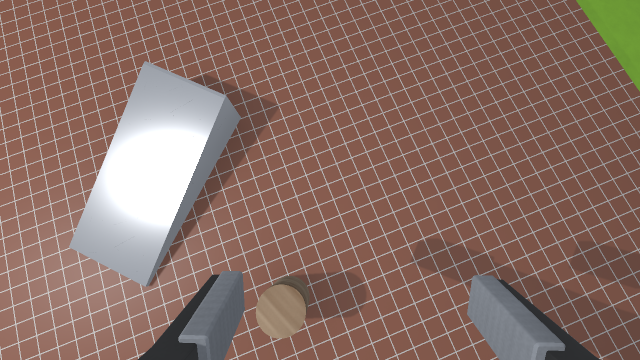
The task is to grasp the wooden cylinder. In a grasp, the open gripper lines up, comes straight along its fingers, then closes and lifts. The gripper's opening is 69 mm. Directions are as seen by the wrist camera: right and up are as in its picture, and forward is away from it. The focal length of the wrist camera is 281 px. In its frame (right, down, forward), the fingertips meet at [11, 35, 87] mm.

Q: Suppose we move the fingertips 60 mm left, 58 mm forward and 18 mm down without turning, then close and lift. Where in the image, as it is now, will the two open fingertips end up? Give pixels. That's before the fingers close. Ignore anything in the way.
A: [158, 282] and [292, 284]

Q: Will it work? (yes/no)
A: no

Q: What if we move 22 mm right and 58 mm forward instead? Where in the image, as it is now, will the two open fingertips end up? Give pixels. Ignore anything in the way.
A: [316, 246] and [451, 248]

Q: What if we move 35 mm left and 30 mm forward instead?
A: [179, 262] and [345, 265]

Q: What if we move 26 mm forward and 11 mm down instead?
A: [261, 294] and [434, 297]

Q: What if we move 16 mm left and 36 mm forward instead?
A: [230, 258] and [388, 260]

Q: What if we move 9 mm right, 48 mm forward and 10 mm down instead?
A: [290, 271] and [435, 274]

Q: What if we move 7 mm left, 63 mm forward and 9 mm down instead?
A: [262, 262] and [392, 264]

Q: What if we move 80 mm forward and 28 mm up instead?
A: [280, 190] and [397, 191]
